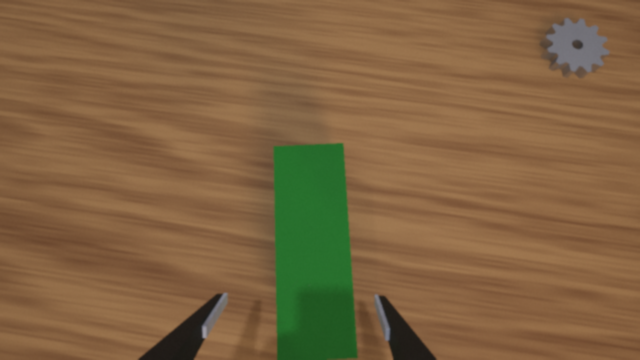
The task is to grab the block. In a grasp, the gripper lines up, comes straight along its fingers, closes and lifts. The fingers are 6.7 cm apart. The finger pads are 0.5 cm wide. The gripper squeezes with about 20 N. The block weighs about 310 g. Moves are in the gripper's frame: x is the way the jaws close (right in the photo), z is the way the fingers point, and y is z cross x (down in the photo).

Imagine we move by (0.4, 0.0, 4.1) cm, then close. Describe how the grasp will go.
The fingers miss it, and close on air.

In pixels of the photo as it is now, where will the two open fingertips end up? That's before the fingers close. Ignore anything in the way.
(253, 266) and (370, 267)

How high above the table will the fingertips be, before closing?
6.7 cm

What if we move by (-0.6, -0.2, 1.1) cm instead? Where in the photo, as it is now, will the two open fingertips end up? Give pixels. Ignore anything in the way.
(221, 282) and (358, 284)

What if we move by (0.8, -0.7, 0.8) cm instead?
(247, 276) and (388, 278)

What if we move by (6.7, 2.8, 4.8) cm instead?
(362, 309) and (475, 311)

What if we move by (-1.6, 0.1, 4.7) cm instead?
(222, 264) and (336, 265)

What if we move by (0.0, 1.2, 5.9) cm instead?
(253, 274) and (360, 275)

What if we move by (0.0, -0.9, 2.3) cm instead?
(239, 261) and (368, 263)
